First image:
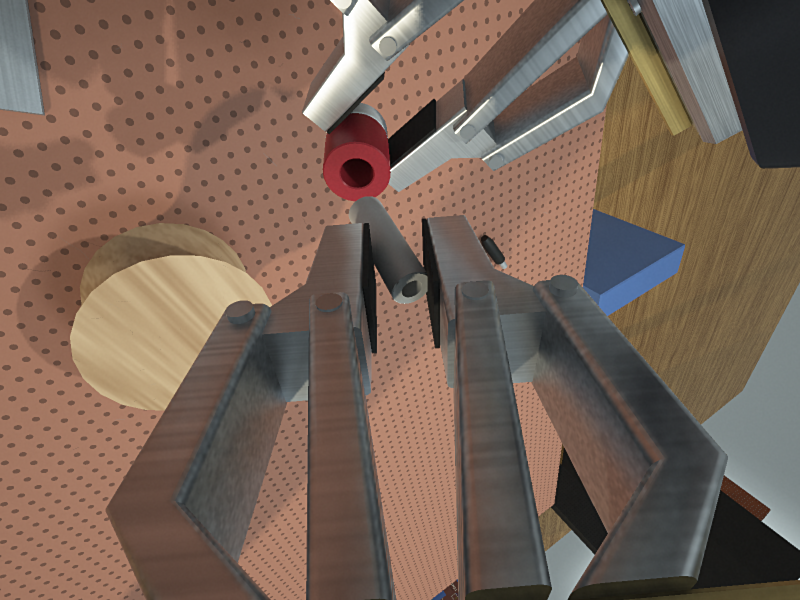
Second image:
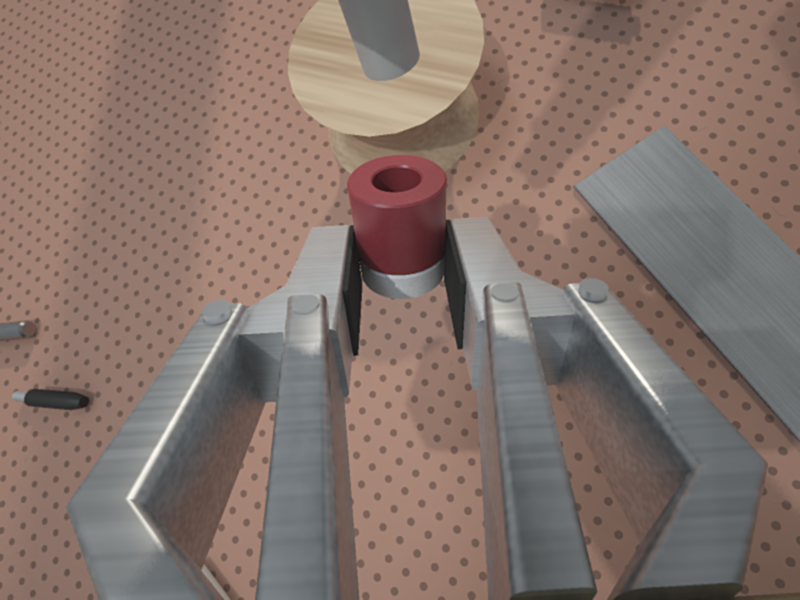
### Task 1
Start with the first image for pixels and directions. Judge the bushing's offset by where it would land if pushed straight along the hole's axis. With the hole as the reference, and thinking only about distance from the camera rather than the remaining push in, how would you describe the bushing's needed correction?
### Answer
Further from the camera
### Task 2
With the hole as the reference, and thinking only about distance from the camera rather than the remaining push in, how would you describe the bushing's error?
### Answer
Closer to the camera than the target
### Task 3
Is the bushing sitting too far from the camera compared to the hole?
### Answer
No
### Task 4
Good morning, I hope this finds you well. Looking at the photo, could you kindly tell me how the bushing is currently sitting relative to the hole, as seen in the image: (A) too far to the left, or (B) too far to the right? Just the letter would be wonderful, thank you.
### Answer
B
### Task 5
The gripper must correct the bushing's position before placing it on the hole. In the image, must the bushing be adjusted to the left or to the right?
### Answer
To the left
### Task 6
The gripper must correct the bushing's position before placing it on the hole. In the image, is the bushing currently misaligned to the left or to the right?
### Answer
To the right
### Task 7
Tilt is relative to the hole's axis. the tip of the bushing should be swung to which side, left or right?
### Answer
right
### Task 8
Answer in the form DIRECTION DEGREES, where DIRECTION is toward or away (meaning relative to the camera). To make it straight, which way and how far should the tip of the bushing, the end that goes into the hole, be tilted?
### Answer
toward 3
